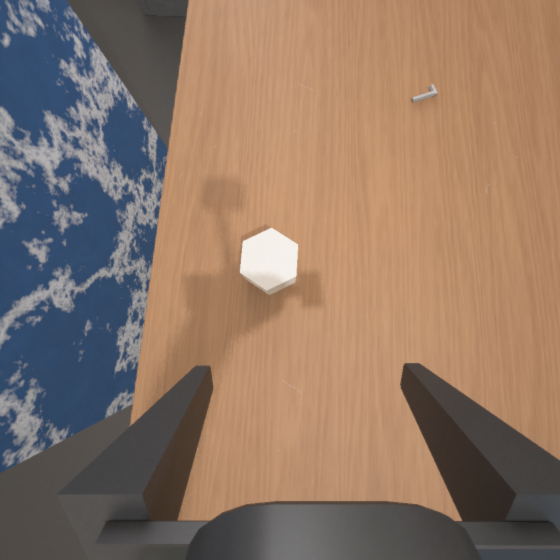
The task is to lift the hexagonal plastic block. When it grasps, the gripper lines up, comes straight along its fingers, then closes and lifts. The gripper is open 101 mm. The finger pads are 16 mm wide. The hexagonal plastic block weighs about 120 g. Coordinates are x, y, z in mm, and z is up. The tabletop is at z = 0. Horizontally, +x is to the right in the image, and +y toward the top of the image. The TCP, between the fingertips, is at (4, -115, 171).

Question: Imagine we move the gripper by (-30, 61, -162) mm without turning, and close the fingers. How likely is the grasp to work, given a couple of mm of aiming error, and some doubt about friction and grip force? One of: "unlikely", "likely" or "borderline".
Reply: unlikely

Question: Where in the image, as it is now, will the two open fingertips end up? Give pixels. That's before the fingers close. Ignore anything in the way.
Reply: (226, 295) and (312, 294)

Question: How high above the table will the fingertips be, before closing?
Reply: 9 mm
